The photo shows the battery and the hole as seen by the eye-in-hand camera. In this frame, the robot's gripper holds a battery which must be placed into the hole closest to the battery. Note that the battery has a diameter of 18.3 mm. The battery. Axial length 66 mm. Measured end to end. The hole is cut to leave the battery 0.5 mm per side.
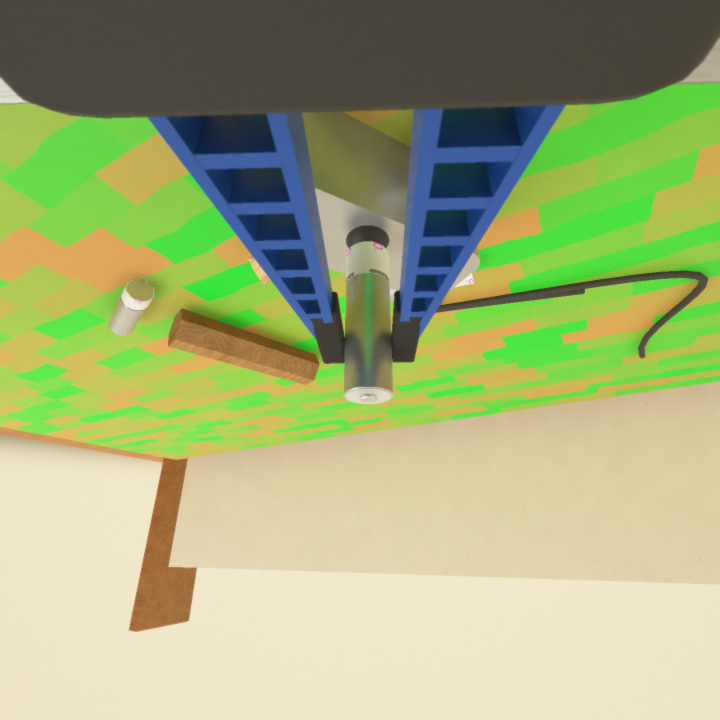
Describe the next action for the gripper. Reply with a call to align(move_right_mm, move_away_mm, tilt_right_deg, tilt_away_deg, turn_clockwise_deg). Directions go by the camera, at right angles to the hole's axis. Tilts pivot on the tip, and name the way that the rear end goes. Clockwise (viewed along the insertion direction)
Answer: align(0.1, 0.3, 0, 0, 0)
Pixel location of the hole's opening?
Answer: (367, 241)
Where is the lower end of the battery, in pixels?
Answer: (367, 255)
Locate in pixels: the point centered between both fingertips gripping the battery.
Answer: (368, 353)
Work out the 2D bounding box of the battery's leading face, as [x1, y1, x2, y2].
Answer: [346, 240, 388, 268]
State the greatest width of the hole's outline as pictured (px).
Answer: 43
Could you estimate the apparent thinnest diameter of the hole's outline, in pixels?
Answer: 30
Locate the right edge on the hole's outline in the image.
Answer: (389, 241)
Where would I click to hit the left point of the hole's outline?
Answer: (345, 241)
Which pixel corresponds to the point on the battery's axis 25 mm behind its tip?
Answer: (367, 304)
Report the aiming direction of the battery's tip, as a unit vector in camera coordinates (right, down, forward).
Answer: [-0.01, -0.91, 0.41]
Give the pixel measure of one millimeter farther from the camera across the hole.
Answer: 1.6
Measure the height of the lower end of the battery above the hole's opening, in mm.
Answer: 8.1
